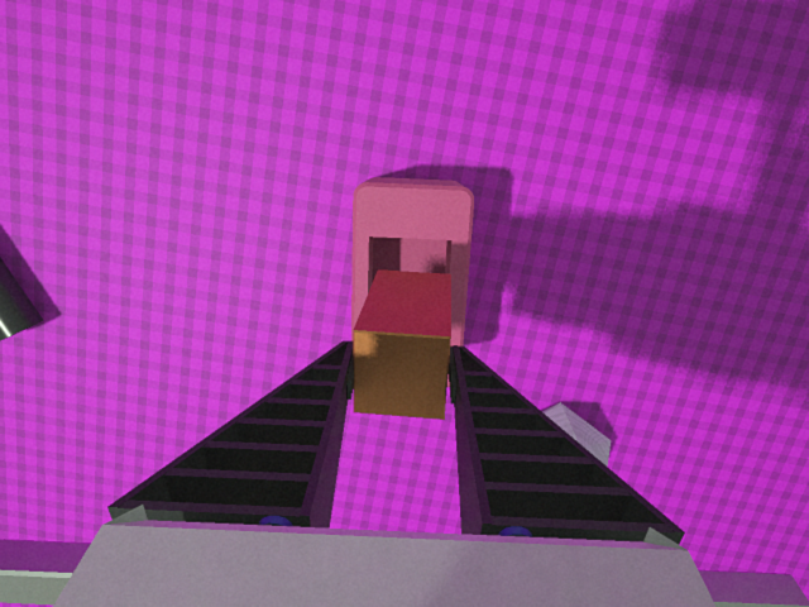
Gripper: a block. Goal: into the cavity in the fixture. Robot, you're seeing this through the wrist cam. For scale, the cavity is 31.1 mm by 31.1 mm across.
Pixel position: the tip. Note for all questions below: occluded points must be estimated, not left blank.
(412, 305)

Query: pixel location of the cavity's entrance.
(408, 278)

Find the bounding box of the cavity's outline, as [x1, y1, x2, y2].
[367, 236, 451, 319]

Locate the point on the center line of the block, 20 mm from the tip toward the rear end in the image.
(408, 331)

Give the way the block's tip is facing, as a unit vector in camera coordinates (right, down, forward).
[0.08, -0.38, 0.92]

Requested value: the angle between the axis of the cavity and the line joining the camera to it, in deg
13

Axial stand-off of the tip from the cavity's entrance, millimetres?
Unclear from nearly end-on: about 12 to 33 mm. A side view would settle it.

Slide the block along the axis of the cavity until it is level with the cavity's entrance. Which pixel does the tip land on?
(412, 284)

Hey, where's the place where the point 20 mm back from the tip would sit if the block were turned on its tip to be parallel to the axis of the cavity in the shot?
(413, 324)

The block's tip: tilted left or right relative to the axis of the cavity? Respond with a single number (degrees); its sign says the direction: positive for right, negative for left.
+4

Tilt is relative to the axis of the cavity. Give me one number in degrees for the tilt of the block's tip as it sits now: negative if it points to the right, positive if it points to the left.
-4°

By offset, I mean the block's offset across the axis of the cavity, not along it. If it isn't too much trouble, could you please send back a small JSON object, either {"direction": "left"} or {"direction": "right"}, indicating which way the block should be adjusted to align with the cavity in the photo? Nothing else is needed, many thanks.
{"direction": "left"}

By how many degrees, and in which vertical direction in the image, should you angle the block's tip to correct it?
6° down

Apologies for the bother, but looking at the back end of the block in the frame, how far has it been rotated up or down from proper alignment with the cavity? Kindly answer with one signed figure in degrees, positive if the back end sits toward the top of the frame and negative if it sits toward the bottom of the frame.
-6°

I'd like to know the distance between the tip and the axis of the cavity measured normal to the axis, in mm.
2.7
